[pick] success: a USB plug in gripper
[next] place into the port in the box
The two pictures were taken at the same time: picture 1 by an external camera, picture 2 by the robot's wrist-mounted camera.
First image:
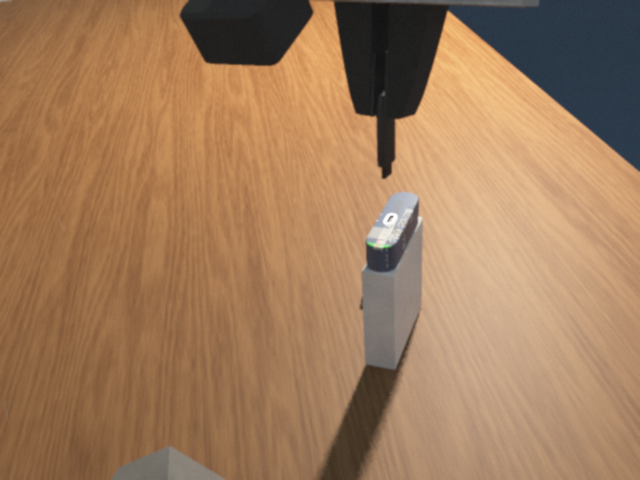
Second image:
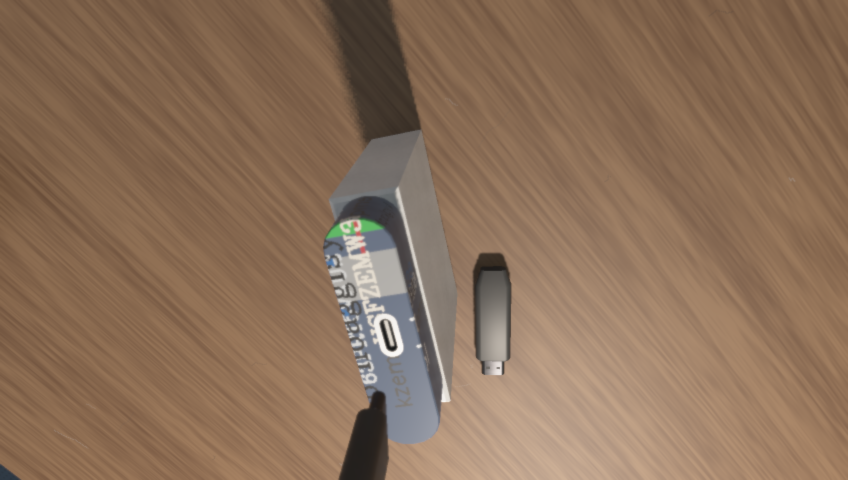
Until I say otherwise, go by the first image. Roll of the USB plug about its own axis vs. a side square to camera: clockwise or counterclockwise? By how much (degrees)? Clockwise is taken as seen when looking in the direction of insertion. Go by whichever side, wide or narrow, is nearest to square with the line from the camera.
Unclear from this view: somewhere between 47° clockwise and 19° clockwise. A closer look or another angle would help.
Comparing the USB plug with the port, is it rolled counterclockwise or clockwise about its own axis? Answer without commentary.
clockwise
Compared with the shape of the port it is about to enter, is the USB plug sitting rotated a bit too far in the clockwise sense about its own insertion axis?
Yes
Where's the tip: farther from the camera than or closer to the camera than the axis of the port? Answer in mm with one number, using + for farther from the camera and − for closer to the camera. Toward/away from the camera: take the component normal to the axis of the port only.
+1.0
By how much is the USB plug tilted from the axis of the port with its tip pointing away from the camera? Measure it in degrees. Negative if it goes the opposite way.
0
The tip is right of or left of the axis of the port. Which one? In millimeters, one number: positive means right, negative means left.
-1.5
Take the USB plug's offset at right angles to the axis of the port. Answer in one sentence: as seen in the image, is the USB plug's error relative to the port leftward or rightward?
Its error is leftward.
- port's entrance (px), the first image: (390, 218)
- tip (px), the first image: (386, 175)
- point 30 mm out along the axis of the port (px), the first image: (389, 165)
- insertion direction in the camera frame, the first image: [0.06, 0.86, 0.51]
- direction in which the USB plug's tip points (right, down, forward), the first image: [0.06, 0.86, 0.51]
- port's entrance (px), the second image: (388, 335)
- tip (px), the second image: (379, 408)
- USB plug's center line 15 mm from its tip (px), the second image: (364, 472)
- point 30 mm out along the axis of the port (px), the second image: (363, 431)
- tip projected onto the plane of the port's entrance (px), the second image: (396, 336)
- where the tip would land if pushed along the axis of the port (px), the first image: (387, 218)
